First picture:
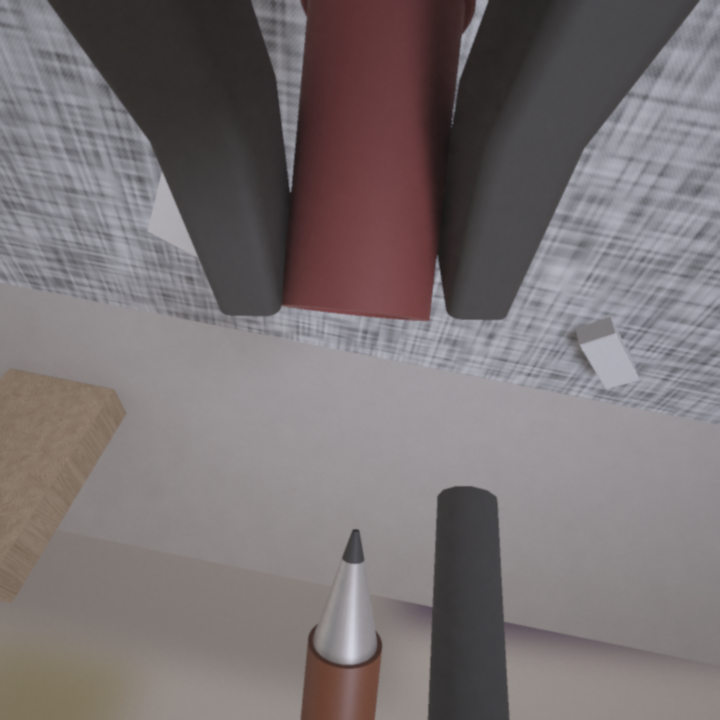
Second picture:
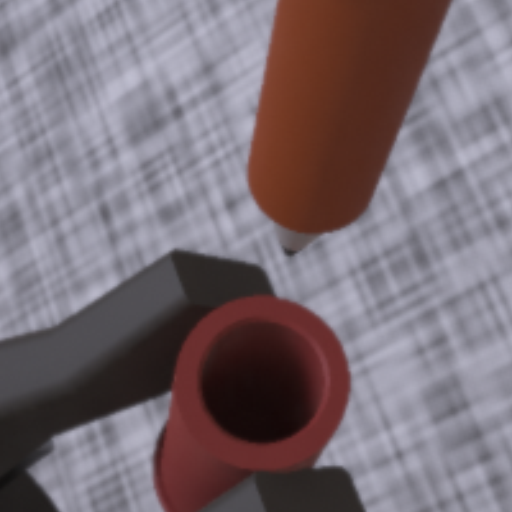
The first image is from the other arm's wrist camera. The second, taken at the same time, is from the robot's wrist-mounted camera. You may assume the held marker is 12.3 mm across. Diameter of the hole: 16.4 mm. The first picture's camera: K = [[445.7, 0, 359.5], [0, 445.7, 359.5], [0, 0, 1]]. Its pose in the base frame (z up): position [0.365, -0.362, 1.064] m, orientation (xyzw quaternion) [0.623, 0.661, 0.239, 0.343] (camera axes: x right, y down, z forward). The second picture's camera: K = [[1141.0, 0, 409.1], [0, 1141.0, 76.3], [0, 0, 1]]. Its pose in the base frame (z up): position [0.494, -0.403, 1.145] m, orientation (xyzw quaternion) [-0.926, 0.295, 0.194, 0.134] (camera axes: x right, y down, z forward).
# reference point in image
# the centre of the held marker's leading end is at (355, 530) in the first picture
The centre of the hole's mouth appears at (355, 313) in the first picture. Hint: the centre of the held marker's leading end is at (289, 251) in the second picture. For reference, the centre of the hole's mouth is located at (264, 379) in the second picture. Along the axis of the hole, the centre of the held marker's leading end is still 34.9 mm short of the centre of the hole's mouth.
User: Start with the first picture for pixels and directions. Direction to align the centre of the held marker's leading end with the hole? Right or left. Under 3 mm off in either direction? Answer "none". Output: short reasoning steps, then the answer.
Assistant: Leading end at (355, 530), hole at (355, 313)
Gap along the axis ≈ 34.9 mm
Pushed straight in, it lands at (378, 316)
Its miss has a component of 23.5 px right
Scale that way ≈ 6.36 px/mm
Offset = 23.5 / 6.36 = 3.7 mm
Final answer: left
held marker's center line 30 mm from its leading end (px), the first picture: (338, 706)
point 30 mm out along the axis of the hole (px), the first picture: (336, 499)
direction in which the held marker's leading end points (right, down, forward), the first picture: [0.10, -0.99, -0.05]
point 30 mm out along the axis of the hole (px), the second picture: (294, 299)
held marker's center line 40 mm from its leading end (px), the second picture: (347, 53)
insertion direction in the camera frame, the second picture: [-0.22, 0.52, 0.83]
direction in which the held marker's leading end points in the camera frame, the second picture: [-0.20, 0.52, 0.83]
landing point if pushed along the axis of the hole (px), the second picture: (255, 353)
